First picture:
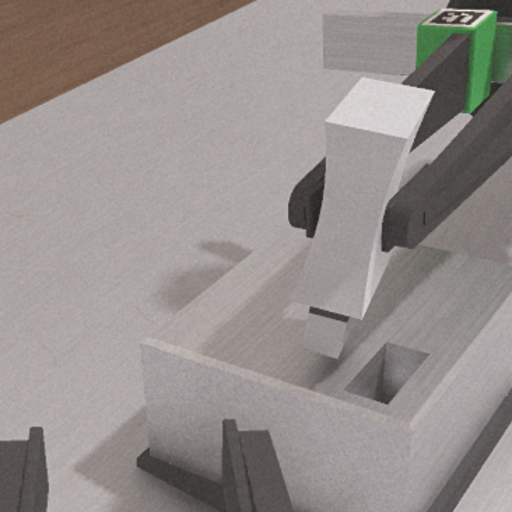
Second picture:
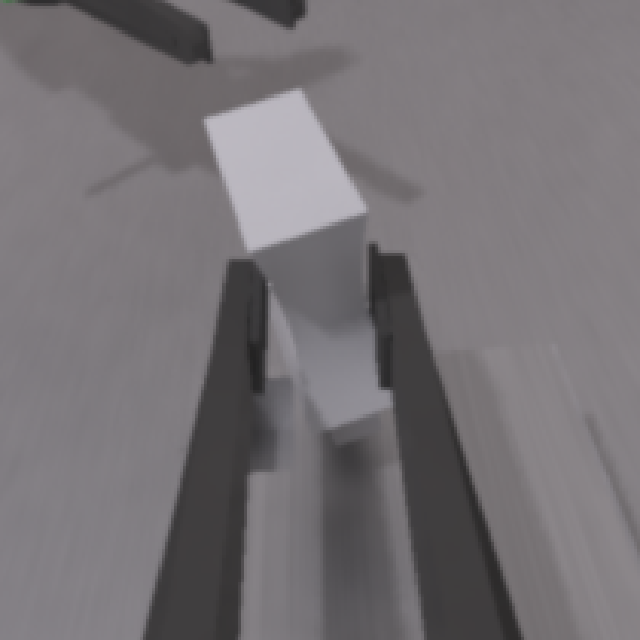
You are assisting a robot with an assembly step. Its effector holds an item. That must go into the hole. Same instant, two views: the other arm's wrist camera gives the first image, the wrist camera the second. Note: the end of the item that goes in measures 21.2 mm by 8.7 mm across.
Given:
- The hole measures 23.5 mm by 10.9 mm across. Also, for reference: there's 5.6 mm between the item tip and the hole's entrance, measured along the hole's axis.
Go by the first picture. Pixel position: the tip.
[330, 333]
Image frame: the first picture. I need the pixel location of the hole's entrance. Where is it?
[387, 371]
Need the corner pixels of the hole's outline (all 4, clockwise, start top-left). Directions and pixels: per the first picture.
[386, 341], [430, 354], [387, 404], [342, 390]
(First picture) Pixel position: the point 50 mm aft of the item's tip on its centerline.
[378, 124]
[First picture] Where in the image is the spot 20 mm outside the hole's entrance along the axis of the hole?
[395, 296]
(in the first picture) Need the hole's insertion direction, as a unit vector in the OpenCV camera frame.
[0.07, 0.79, 0.60]
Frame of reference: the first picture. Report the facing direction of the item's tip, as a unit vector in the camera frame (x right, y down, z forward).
[-0.08, 0.80, 0.59]
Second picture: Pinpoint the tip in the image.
[342, 395]
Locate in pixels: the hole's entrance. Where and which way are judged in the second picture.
[265, 422]
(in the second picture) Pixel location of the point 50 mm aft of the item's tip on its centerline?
[283, 182]
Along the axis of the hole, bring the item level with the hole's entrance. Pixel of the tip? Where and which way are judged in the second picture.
[344, 416]
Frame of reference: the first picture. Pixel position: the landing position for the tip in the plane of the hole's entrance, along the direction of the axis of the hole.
[328, 353]
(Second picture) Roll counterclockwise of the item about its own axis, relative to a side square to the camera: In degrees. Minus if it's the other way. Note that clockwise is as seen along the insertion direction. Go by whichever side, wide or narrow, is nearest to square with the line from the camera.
+5
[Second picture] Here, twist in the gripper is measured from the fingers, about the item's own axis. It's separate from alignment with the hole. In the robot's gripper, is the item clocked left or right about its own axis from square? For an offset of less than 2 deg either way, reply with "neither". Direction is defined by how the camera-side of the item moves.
Right
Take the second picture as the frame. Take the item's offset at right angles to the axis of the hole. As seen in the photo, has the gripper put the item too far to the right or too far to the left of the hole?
It has put it too far to the right.
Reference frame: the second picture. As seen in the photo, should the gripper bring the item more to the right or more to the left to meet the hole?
It should bring it more to the left.
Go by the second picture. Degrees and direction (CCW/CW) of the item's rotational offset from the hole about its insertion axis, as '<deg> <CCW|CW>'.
13 CCW
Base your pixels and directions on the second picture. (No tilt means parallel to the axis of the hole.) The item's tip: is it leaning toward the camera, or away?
away
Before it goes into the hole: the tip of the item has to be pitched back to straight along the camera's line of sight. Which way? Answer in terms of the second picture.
Toward the lens
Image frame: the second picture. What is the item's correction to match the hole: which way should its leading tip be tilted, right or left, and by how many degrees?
Left, 7 degrees
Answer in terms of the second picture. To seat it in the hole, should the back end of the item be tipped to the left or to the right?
right
